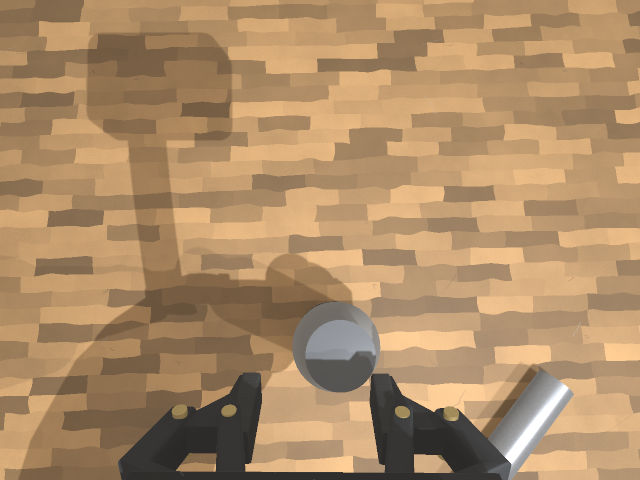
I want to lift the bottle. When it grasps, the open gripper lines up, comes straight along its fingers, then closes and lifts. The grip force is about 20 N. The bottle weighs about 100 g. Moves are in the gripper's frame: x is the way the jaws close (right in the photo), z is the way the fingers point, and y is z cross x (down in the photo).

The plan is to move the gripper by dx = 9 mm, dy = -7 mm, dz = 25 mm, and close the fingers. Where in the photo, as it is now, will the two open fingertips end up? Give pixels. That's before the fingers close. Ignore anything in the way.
[289, 331] and [385, 331]

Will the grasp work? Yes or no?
Yes

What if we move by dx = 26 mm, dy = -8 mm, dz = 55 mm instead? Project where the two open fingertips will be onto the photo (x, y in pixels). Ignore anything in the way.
[330, 293] and [411, 293]

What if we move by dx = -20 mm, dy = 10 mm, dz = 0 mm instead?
[207, 408] and [313, 408]
